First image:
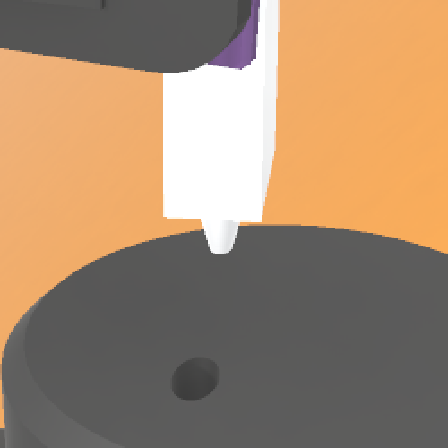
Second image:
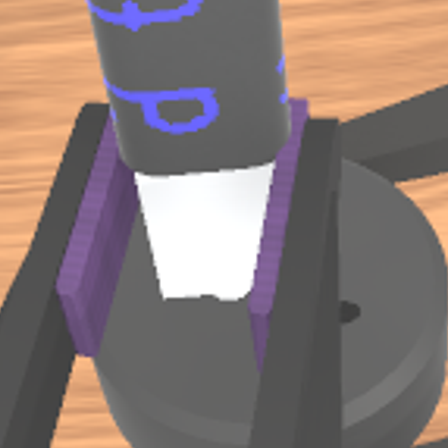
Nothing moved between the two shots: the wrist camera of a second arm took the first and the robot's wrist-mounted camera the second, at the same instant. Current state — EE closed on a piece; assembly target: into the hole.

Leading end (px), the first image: (221, 245)
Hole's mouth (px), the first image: (195, 378)
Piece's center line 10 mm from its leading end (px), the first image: (222, 106)
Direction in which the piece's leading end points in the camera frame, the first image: [-0.02, 0.88, 0.47]
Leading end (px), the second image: (231, 293)
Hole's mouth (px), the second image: (333, 313)
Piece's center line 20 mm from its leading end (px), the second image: (210, 170)
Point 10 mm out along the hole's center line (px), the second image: (329, 258)
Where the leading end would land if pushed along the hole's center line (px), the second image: (235, 319)
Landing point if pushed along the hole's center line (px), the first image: (220, 309)
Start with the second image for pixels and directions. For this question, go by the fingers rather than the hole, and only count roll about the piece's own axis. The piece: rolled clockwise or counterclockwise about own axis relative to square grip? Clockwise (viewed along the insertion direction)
Counterclockwise
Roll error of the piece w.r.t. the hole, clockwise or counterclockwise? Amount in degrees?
2.8° counterclockwise
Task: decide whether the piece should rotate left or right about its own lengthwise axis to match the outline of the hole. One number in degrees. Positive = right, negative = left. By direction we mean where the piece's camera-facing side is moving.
-2.8
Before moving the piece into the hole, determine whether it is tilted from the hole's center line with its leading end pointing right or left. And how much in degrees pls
0.1° right
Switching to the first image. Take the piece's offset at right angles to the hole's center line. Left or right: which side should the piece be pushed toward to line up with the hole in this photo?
left
